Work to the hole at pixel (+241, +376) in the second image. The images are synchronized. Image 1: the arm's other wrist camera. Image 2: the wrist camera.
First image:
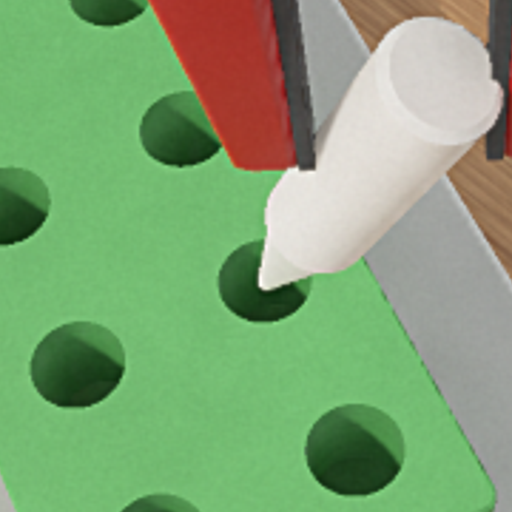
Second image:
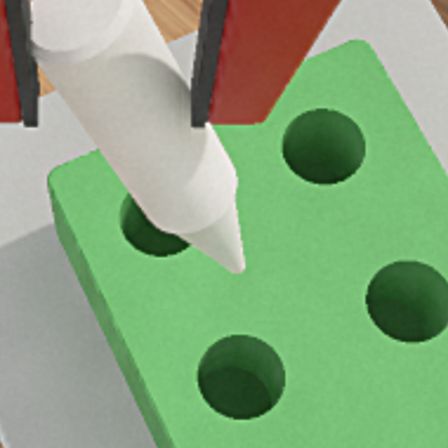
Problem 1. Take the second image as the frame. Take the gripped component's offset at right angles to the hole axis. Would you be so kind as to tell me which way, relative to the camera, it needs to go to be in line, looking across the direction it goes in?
Toward the camera
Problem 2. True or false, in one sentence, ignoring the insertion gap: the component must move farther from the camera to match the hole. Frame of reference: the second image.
False, it must not move farther from the camera.
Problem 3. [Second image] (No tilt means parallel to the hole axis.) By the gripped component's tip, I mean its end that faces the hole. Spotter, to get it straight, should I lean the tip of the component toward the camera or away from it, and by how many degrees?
Away from the camera, 3°
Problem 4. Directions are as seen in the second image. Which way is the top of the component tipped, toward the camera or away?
away
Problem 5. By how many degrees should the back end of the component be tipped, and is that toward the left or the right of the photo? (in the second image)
22°, toward the right.
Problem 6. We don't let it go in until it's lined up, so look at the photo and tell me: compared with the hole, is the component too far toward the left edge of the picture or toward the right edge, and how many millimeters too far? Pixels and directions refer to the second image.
Toward the left edge, 5.1 mm
